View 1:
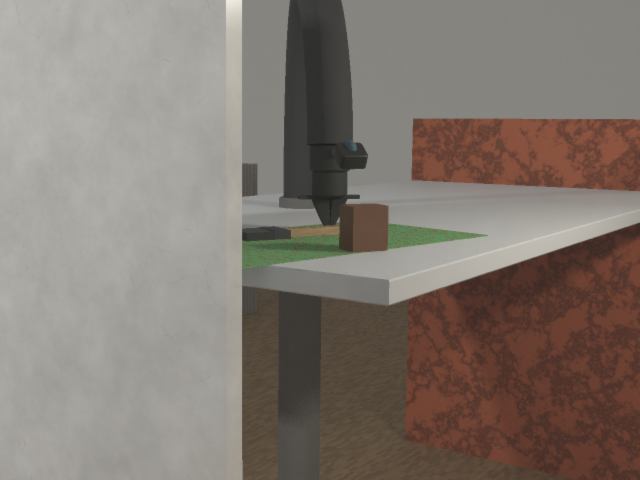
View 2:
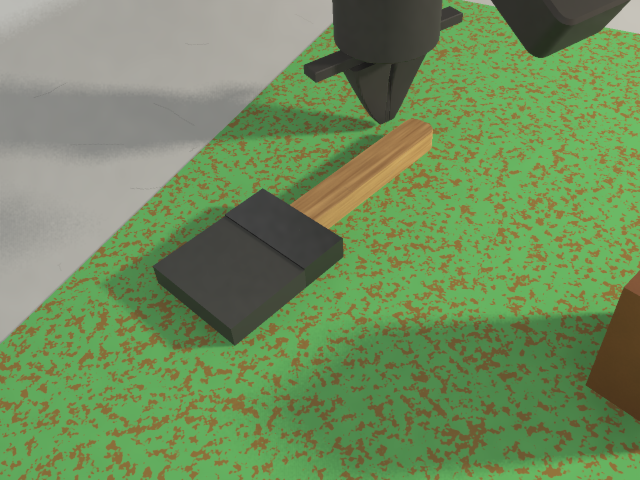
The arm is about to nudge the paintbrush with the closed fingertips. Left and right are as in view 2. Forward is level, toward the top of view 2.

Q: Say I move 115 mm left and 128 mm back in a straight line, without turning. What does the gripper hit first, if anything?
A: The paintbrush
